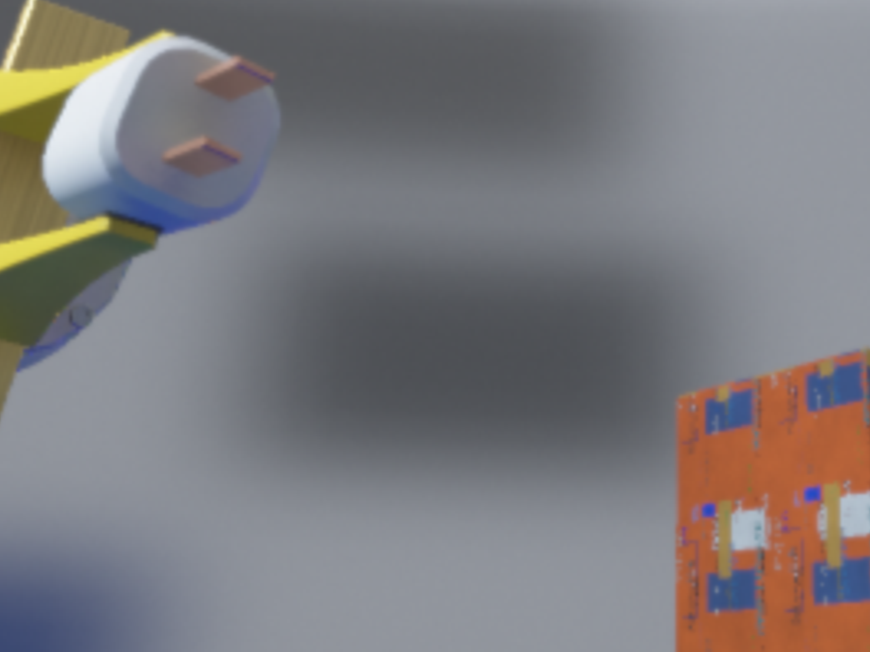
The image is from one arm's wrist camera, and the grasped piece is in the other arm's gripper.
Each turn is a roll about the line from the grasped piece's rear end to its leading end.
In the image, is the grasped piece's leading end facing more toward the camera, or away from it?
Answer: toward

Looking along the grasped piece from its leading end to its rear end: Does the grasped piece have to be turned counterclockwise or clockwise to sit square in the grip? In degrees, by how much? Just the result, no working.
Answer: 6° counterclockwise
